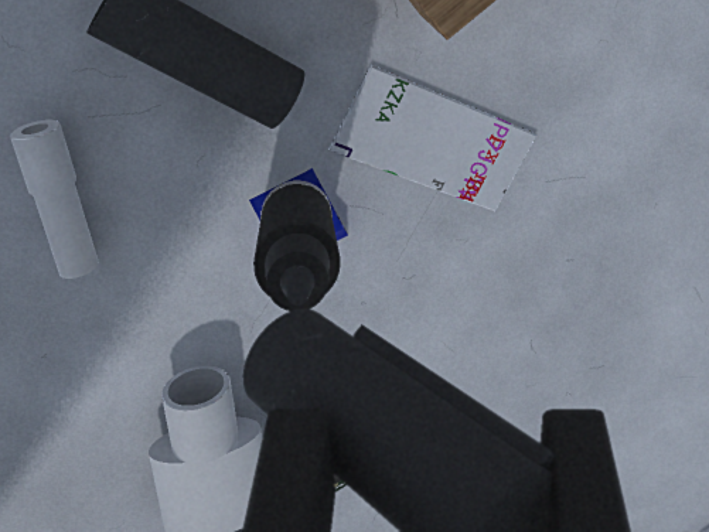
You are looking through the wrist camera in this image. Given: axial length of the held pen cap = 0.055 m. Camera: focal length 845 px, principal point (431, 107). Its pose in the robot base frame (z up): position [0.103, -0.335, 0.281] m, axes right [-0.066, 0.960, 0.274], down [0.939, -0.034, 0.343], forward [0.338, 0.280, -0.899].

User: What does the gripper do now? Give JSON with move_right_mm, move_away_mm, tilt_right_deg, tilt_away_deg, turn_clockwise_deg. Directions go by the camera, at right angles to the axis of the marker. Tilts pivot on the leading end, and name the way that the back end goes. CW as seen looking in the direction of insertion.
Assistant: {"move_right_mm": 2.0, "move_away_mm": -1.1, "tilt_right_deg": -35, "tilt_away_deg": -12, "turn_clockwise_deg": 0}
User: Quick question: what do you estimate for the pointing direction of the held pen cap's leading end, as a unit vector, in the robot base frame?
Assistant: [0.04, -0.47, -0.88]
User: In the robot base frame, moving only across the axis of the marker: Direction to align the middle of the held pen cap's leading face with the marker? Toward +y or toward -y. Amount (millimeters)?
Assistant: +y, 2.0 mm
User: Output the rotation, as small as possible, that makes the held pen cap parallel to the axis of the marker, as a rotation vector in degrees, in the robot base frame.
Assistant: [34, -11, 8]
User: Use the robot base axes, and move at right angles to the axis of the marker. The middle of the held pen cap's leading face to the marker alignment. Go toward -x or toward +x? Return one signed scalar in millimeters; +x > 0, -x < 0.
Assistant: -1.1
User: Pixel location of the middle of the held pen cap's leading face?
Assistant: (287, 357)
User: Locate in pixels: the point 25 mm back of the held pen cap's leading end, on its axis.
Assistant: (376, 426)
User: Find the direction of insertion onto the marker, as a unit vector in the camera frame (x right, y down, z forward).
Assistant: [-0.16, -0.10, 0.98]
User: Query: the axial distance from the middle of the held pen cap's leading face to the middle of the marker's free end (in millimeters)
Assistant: 32.2 mm
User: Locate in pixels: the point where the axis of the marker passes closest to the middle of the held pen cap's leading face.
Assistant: (298, 350)
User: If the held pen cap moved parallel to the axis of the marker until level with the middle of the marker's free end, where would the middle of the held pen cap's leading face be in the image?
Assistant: (288, 300)
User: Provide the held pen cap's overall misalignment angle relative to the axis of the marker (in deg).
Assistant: 37°
